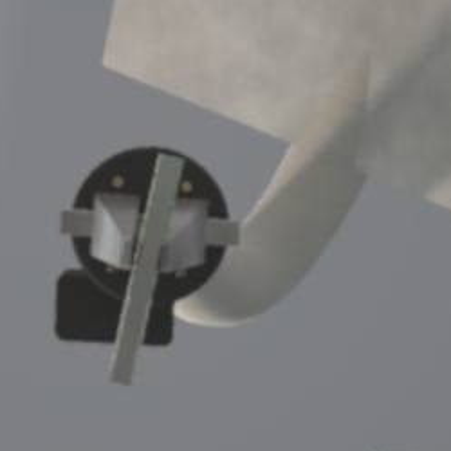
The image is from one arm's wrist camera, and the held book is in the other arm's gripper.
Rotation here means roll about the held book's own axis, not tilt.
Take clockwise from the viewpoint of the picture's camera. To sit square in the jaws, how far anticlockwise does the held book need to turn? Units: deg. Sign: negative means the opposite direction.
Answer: 9
